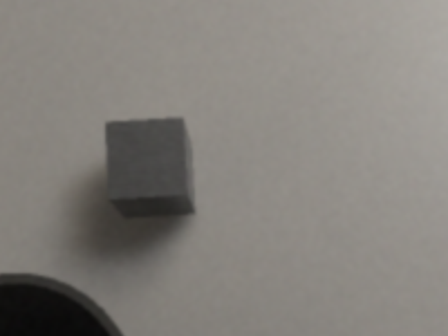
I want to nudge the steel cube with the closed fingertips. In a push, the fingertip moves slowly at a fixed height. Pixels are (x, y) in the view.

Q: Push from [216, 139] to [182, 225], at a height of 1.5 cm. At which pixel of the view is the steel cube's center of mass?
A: [152, 170]

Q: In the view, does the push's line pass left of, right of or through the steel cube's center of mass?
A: Right of it

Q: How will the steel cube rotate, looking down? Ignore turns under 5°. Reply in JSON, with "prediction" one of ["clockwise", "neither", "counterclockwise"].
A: {"prediction": "clockwise"}
